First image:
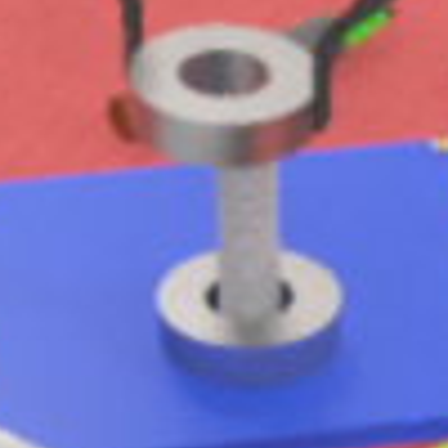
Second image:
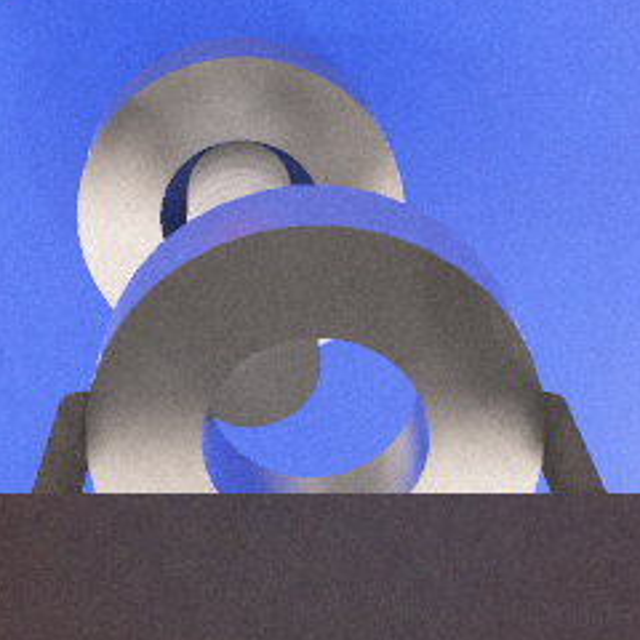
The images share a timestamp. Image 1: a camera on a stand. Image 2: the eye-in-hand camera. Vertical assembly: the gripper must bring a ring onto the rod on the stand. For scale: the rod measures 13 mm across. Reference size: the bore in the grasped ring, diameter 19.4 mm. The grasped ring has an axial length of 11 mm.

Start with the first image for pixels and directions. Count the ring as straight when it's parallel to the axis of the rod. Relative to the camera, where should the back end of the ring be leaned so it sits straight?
Away from the camera
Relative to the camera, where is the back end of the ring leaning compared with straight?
Toward the camera
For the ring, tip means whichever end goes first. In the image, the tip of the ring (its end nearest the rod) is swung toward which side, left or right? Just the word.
left
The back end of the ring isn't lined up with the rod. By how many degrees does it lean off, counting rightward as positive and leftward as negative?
+1.9°
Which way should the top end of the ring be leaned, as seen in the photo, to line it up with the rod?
Left
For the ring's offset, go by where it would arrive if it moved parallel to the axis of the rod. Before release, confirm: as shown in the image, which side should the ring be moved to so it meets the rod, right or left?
Right
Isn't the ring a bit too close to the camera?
No
